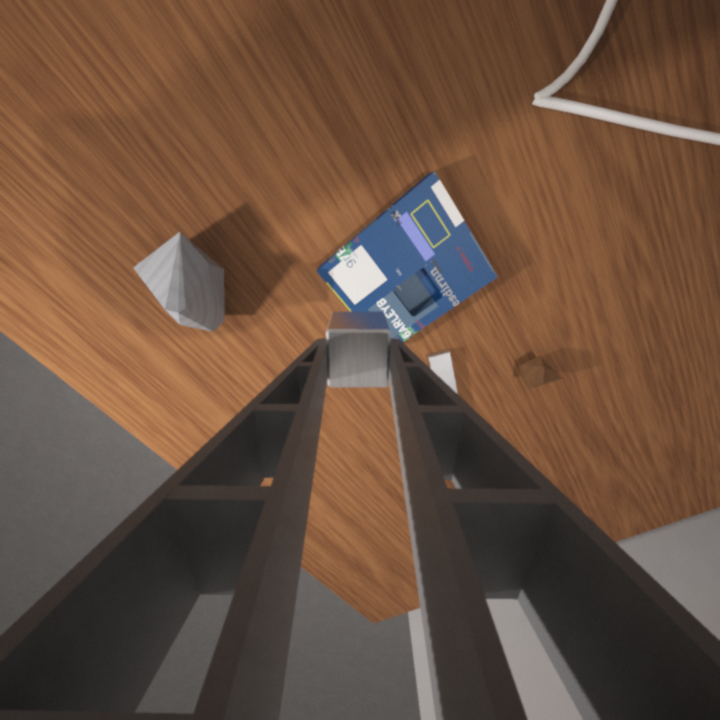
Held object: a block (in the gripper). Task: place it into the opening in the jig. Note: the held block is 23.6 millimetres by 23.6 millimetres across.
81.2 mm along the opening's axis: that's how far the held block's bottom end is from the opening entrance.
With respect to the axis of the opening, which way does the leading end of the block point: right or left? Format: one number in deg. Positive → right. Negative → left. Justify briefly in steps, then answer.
Leading end at [358, 336]
20 mm back along its center line: [358, 351]
If it were straight, that would be at [358, 356]
The difference has a component of 1.6 px right
At about 2.46 px/mm, that's 1.6 / 2.46 = 0.7 mm
Its rear end leans asin(0.7 / 20) = 2° that way, so its leading end points left
=> -2
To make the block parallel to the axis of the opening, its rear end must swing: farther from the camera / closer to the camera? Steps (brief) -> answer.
If it were straight, the block would be seen about 24° from end-on
It's seen about 18° from end-on
Its rear end leans 24 - 18 = 6° closer to the camera, so its leading end points farther from the camera
=> Farther
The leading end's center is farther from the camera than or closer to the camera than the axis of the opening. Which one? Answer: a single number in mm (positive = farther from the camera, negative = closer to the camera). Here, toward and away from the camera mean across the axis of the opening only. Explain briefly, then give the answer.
Leading end at [358, 336], opening at [418, 293]
Gap along the axis ≈ 81.2 mm
Pushed straight in, it lands at [357, 288]
Its miss has a component of 23.9 px closer to the camera
Scale that way ≈ 1.43 px/mm
Offset = 23.9 / 1.43 = 16.7 mm
=> -16.7
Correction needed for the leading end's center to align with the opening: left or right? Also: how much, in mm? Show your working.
Leading end at [358, 336], opening at [418, 293]
Gap along the axis ≈ 81.2 mm
Pushed straight in, it lands at [357, 288]
Its miss has a component of 56.5 px left
Scale that way ≈ 1.49 px/mm
Offset = 56.5 / 1.49 = 37.9 mm
=> Right, 37.9 mm
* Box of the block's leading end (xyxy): [333, 312, 382, 358]
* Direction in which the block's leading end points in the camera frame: [0.01, -0.37, 0.93]
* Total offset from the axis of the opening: 41.4 mm
